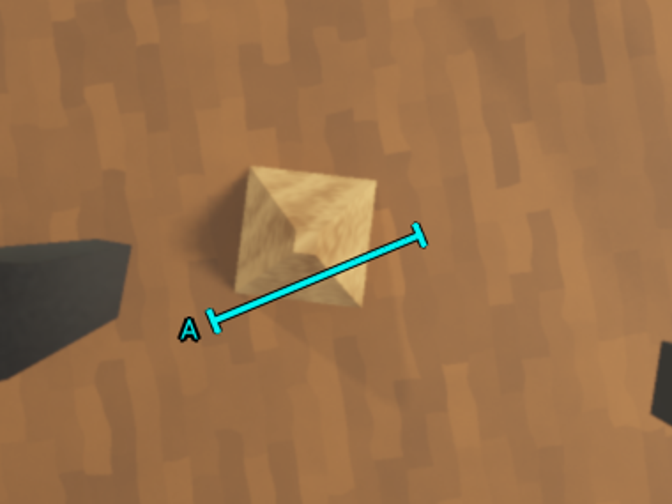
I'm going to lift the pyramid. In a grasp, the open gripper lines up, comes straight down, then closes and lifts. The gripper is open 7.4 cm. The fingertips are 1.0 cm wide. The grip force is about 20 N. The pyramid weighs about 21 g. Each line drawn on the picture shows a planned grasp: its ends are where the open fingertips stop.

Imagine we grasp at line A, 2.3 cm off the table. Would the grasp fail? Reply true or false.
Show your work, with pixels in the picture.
Open fingertips: [213, 321] and [419, 235]
Way in: clear.
The fingers overlap it by 1.1 cm from their tips.
They meet a corner or a slope.
That's too steep for friction to hold.
Answer: true
